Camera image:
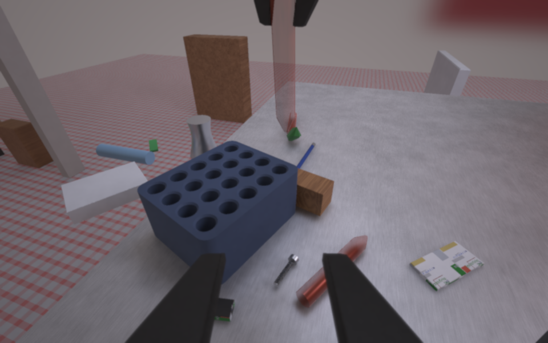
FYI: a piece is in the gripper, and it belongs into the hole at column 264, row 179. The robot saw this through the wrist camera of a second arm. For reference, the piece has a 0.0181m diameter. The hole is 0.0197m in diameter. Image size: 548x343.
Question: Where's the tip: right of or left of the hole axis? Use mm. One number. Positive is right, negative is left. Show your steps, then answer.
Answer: Tip at [286, 131], hole at [264, 179]
Gap along the axis ≈ 68.7 mm
Pushed straight in, it lands at [284, 185]
Its miss has a component of 20.3 px right
Scale that way ≈ 0.85 px/mm
Offset = 20.3 / 0.85 = 23.9 mm
Answer: 23.9
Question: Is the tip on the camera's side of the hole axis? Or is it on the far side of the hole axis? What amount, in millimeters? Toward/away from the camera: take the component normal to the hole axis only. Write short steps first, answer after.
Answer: Tip at [286, 131], hole at [264, 179]
Gap along the axis ≈ 68.7 mm
Pushed straight in, it lands at [284, 185]
Its miss has a component of 5.4 px towards the camera
Scale that way ≈ 0.51 px/mm
Offset = 5.4 / 0.51 = 10.6 mm
Answer: 10.6 mm to the camera's side
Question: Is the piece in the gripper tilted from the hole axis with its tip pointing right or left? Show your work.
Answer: Tip at [286, 131]
50 mm back along its center line: [284, 81]
If it were straight, that would be at [287, 79]
The difference has a component of 2.8 px left
At about 1.13 px/mm, that's 2.8 / 1.13 = 2.5 mm
Its tail end leans asin(2.5 / 50) = 3° that way, so its tip points right
Answer: right
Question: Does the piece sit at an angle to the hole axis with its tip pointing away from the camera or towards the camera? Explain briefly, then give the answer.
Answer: If it were straight, the piece would be seen about 65° from end-on
It's seen about 59° from end-on
Its tail end leans 65 - 59 = 6° towards the camera, so its tip points away from the camera
Answer: away
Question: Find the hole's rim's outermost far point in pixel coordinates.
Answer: [264, 175]
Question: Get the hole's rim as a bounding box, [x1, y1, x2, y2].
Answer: [256, 175, 272, 184]
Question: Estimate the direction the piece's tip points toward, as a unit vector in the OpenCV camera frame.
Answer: [0.05, 0.76, 0.65]
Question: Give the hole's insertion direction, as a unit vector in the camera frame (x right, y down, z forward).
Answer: [0.00, 0.82, 0.57]
